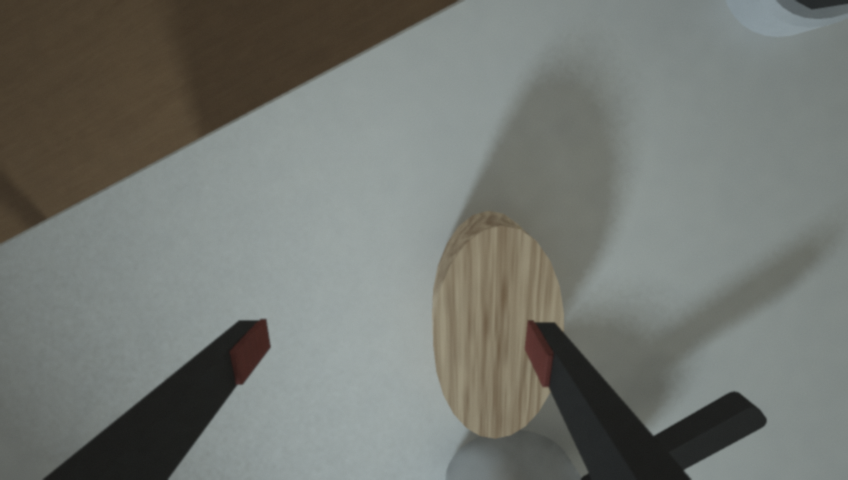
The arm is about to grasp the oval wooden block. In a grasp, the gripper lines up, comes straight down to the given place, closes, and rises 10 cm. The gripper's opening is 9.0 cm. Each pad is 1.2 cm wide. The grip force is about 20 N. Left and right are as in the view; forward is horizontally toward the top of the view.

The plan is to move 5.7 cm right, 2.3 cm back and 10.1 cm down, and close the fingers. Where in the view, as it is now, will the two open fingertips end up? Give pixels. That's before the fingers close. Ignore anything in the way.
(429, 277) and (563, 278)

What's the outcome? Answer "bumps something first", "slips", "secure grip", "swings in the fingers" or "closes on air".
secure grip
